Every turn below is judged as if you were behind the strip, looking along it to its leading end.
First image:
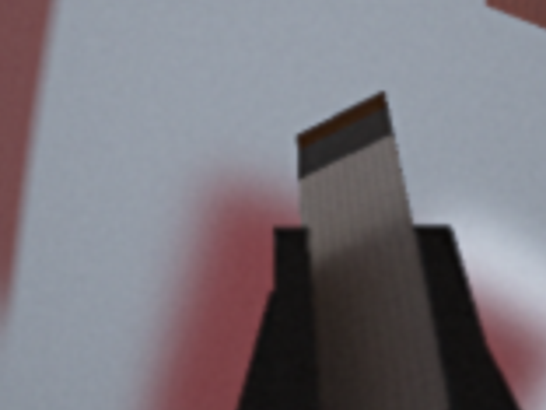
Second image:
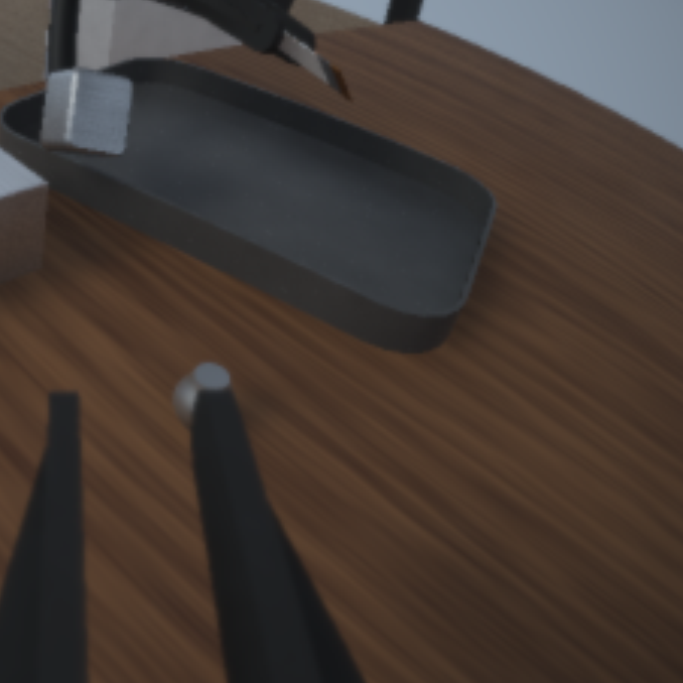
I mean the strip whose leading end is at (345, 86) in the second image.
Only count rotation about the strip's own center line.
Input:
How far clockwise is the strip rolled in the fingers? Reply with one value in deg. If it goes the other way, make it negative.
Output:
-32
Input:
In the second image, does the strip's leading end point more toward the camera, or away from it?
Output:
toward
